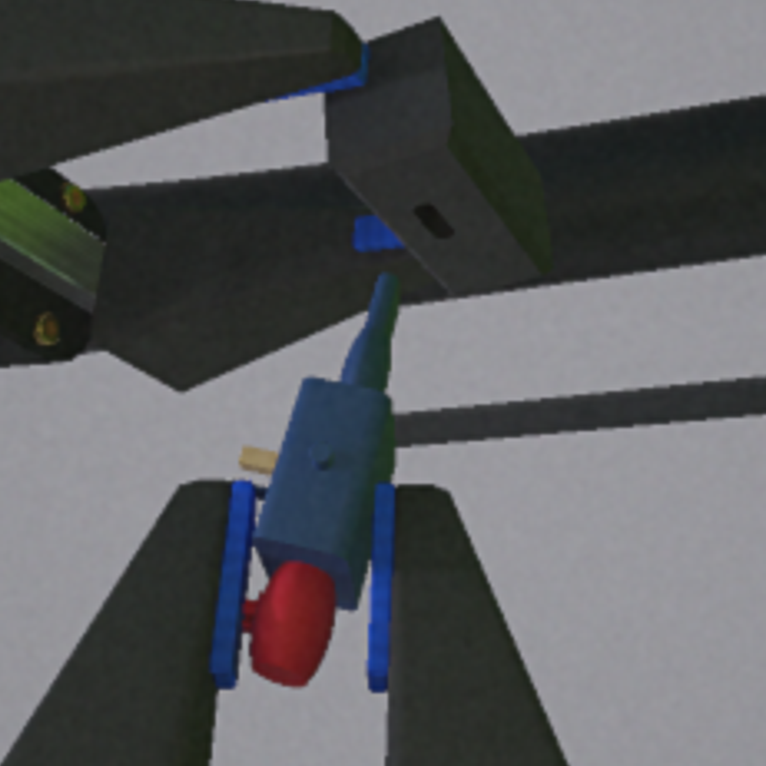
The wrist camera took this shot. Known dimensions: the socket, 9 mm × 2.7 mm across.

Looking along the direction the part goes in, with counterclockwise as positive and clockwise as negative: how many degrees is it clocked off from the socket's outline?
-22°
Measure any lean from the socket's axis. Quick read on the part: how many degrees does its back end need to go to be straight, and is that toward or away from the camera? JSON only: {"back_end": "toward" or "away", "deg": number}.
{"back_end": "away", "deg": 4}
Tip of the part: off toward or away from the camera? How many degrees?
Away, 4°
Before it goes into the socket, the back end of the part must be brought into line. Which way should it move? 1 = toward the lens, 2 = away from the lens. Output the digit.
2
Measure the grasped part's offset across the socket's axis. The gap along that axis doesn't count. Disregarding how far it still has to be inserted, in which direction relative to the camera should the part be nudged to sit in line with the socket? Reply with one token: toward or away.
away
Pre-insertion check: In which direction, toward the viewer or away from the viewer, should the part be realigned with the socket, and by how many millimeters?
Away from the viewer, 4.1 mm
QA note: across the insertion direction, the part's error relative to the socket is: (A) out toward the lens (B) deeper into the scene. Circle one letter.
A
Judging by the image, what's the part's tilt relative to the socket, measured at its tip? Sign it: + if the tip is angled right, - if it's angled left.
18°
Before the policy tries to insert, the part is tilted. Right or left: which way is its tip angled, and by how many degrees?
Right, 18 degrees
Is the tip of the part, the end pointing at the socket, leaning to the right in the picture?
Yes
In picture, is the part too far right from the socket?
No
